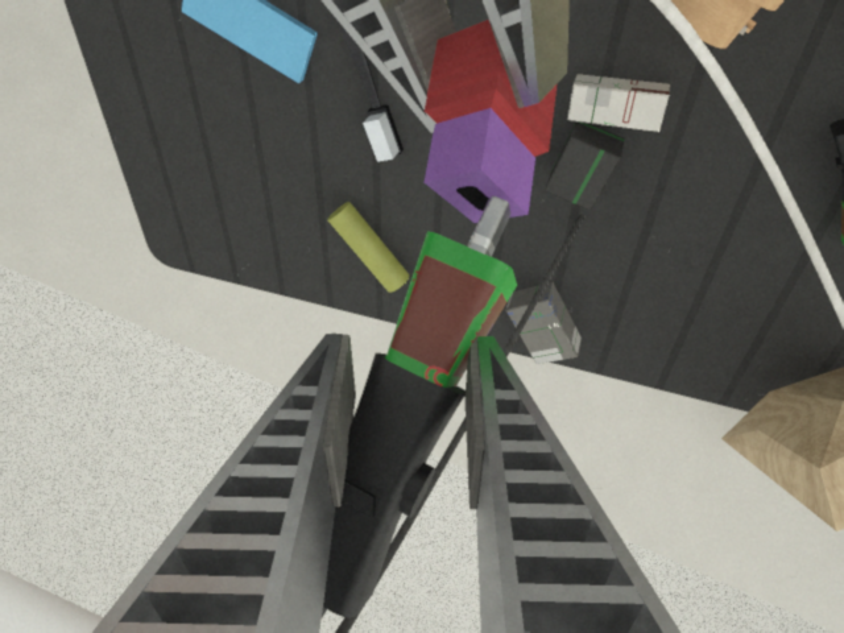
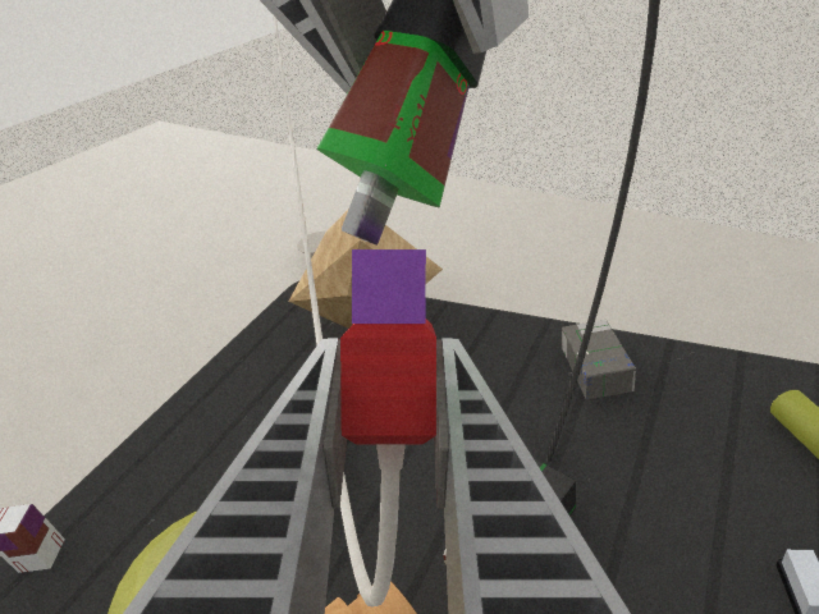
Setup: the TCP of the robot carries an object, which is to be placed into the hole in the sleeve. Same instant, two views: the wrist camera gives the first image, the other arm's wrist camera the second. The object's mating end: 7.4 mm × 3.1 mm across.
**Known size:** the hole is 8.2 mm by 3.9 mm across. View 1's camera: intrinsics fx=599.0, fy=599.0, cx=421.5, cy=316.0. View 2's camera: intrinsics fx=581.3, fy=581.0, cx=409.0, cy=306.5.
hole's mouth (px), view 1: (477, 198)
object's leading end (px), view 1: (501, 204)
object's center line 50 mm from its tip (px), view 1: (363, 499)
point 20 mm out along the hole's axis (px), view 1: (458, 317)
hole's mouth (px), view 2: (390, 250)
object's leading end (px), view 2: (359, 238)
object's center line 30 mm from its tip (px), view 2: (430, 52)
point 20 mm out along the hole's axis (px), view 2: (390, 117)
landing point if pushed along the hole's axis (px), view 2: (359, 250)
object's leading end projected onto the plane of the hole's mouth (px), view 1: (502, 193)
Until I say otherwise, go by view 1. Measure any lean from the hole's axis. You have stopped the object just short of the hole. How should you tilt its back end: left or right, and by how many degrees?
Right, 16°
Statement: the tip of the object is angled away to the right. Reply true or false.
true
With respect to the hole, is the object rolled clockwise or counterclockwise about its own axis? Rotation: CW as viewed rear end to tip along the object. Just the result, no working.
clockwise
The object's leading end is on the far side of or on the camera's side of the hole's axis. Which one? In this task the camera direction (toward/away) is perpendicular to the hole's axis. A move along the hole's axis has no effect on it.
camera's side
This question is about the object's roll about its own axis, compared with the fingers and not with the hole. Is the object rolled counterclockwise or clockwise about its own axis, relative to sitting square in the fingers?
counterclockwise
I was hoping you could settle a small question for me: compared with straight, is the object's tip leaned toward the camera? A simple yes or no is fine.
Yes
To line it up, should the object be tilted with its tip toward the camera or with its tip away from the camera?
Tilt it 14° with its tip away from the camera.
